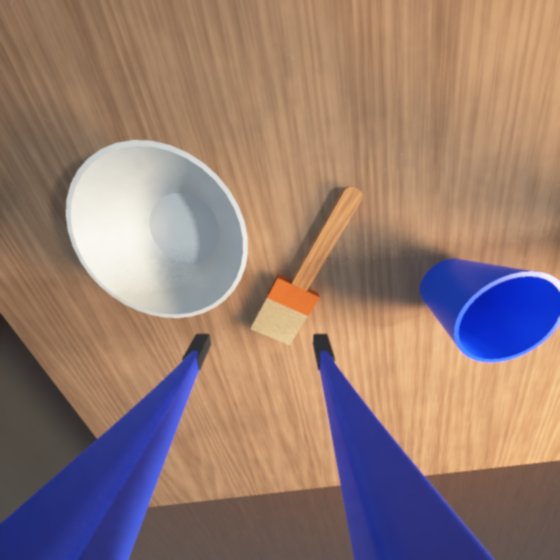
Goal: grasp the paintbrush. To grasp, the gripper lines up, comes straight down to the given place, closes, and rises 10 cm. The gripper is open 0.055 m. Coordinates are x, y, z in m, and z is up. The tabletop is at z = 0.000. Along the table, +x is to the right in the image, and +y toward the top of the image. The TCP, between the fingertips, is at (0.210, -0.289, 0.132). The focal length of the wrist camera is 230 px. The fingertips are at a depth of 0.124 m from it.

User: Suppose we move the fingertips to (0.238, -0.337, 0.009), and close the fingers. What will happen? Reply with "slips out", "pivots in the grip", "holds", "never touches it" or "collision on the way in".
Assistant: collision on the way in

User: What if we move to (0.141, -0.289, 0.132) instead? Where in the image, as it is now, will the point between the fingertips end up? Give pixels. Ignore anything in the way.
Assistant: (134, 339)

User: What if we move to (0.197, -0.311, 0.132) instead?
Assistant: (240, 370)
